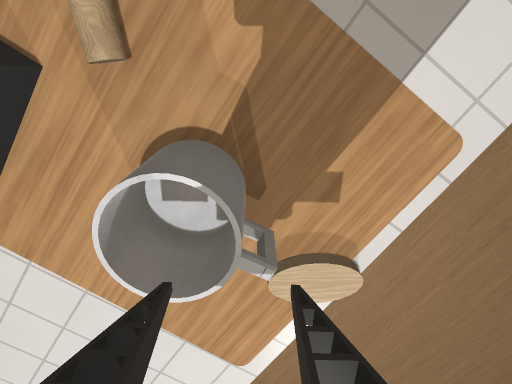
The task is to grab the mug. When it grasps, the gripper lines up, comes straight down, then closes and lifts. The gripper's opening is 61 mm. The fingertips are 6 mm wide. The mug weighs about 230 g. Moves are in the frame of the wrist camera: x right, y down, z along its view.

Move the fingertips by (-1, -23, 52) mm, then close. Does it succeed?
Yes

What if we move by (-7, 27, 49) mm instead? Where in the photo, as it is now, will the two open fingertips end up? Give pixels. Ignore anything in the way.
(181, 303) and (271, 305)

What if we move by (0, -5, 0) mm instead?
(172, 277) and (290, 280)
